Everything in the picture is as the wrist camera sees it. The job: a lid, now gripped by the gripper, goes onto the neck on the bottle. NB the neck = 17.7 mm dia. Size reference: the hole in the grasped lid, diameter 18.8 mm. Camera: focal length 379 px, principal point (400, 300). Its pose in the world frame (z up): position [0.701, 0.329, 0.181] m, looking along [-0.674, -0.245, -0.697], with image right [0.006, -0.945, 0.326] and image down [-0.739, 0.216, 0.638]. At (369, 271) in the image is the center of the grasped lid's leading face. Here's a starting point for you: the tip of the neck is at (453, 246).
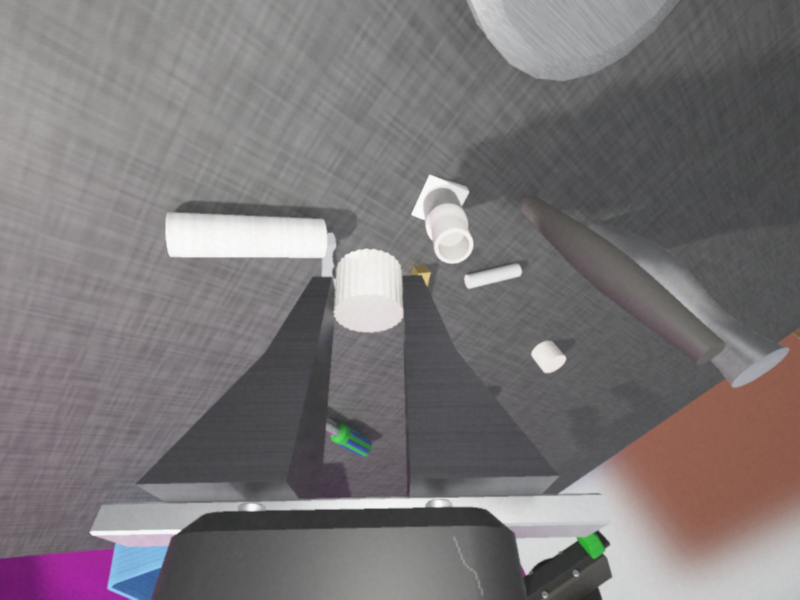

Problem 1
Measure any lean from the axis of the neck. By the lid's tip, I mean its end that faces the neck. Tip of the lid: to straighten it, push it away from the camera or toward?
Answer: Away
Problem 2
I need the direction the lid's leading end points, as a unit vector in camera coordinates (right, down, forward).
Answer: [-0.04, -0.81, 0.58]
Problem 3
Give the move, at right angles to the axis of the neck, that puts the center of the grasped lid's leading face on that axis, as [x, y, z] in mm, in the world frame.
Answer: [-5.9, -35.5, 11.9]
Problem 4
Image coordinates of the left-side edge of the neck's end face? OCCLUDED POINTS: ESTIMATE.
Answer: (434, 249)
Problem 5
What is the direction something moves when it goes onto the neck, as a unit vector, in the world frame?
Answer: [-0.13, -0.30, -0.95]
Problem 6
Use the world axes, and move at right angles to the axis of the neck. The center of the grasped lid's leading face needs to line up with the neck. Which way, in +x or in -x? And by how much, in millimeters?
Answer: -x, 5.9 mm
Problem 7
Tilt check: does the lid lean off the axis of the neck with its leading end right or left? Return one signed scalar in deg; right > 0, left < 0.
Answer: +2
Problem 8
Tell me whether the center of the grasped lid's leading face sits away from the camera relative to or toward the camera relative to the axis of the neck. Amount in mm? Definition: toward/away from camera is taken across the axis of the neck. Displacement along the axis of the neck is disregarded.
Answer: toward, 11.1 mm
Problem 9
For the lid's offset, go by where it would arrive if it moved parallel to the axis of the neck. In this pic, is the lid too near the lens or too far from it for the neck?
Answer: Too near
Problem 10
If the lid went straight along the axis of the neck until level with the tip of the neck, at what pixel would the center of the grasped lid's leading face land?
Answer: (371, 235)
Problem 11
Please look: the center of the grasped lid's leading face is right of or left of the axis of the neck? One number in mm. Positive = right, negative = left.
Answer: -36.2
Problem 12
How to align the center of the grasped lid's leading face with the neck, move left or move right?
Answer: right
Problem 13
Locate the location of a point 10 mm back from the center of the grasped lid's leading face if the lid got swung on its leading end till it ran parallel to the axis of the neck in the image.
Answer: (368, 285)
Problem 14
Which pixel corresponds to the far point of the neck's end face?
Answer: (454, 263)
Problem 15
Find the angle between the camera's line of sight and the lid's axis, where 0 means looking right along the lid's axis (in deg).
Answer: 50°
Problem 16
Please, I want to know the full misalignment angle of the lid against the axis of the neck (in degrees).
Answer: 20°
